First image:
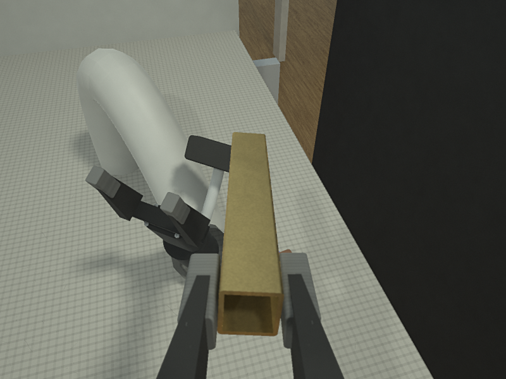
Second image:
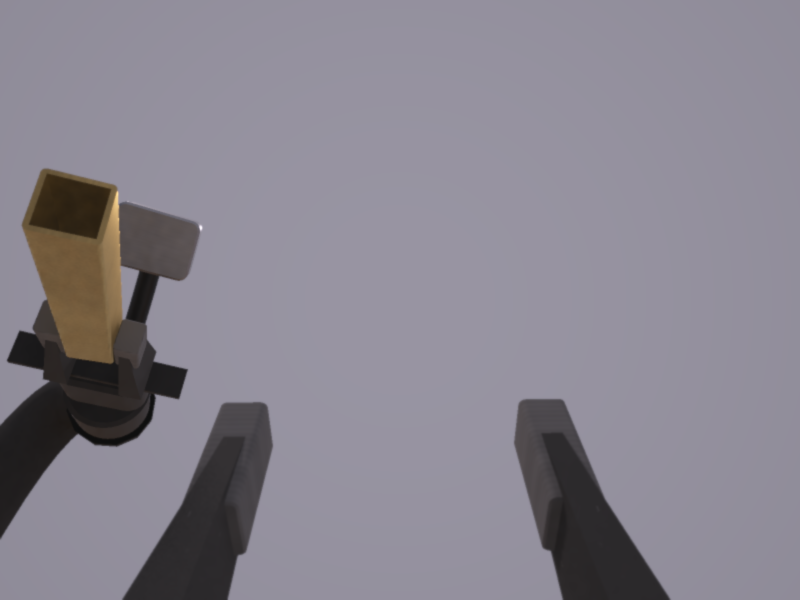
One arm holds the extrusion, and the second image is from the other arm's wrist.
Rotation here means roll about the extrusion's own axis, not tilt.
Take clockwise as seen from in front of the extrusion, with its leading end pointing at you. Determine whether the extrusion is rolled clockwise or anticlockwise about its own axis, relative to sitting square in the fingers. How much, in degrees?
5° anticlockwise
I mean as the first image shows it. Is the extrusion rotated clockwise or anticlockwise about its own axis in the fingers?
clockwise
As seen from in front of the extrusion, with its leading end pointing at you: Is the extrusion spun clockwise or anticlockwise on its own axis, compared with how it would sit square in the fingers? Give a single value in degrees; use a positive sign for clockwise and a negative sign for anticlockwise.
-5
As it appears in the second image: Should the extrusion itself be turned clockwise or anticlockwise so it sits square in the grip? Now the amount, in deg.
5° clockwise
